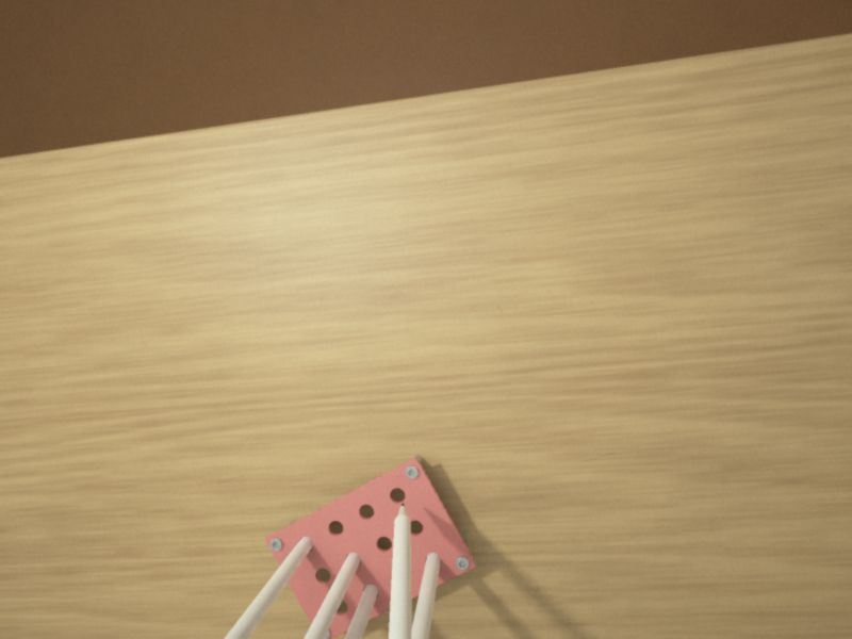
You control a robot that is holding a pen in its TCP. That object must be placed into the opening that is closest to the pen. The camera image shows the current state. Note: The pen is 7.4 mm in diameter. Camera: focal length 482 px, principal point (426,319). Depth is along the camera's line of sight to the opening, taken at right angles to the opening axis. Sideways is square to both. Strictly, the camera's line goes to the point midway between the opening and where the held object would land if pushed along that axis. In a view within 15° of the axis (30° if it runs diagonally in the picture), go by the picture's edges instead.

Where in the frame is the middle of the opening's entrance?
(397,495)
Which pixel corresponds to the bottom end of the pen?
(402,503)
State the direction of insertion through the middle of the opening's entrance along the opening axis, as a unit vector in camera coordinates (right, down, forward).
[0.11, -0.02, 0.99]
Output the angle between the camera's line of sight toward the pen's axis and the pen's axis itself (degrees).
28
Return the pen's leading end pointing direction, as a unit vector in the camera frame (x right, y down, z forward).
[-0.04, -0.12, 0.99]
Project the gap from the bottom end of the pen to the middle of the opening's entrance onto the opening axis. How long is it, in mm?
16.0 mm
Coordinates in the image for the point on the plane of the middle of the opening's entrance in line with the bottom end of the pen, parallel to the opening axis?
(407,491)
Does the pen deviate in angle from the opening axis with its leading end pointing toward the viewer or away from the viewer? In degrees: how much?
2 degrees toward
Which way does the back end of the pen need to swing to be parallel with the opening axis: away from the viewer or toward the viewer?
toward
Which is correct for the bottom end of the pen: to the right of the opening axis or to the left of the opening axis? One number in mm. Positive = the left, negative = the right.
-4.1
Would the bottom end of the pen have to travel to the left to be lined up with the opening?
yes
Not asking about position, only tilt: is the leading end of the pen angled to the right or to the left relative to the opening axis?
left
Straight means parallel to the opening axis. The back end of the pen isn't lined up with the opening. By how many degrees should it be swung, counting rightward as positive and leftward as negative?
-10°
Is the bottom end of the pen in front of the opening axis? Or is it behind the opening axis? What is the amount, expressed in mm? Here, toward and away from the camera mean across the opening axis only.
4.5 mm in front
